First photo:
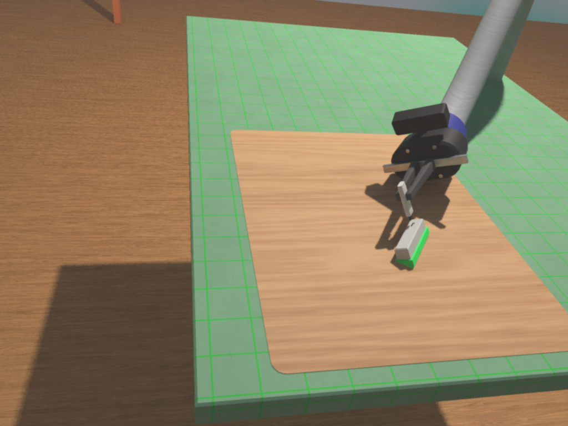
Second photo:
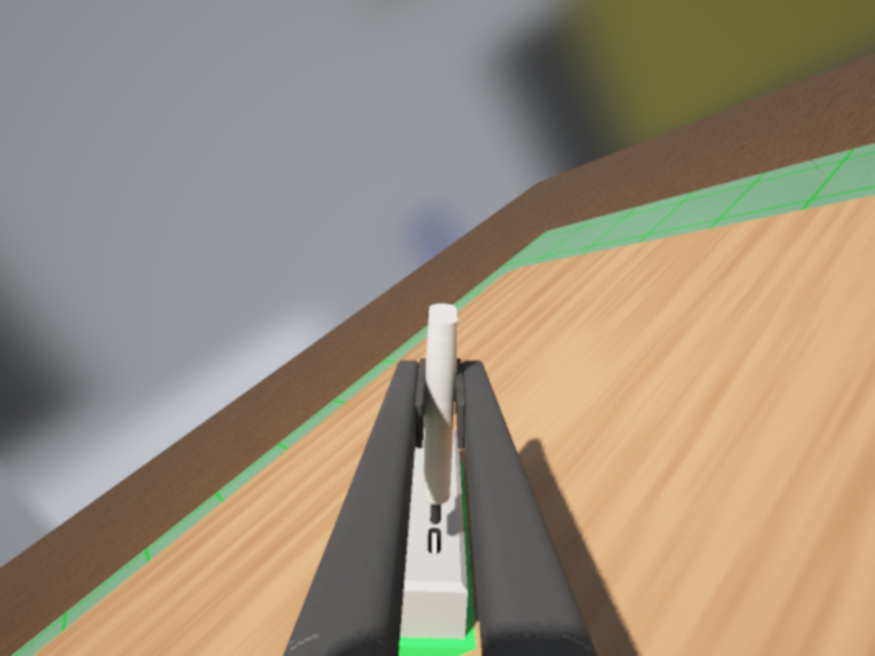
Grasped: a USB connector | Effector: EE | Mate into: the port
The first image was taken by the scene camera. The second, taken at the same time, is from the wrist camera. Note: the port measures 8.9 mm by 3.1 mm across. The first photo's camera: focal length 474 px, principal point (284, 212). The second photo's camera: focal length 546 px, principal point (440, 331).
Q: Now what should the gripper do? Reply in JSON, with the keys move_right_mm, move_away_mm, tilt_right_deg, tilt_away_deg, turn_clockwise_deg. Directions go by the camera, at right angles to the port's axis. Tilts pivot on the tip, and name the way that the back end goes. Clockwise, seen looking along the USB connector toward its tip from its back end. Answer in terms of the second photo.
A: {"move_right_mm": 0.0, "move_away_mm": 0.0, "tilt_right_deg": 0, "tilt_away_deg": 0, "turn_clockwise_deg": 0}
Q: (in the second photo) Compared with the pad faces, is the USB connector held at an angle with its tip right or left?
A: Left
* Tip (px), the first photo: (411, 219)
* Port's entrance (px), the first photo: (412, 224)
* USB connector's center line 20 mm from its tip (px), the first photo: (406, 203)
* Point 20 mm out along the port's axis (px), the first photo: (408, 209)
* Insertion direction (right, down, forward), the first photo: [0.35, 0.87, 0.35]
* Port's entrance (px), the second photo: (434, 540)
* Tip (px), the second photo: (435, 513)
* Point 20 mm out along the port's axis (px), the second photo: (437, 462)
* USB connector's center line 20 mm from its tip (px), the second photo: (438, 431)
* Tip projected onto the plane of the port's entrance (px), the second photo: (434, 540)
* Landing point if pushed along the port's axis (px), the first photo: (412, 224)
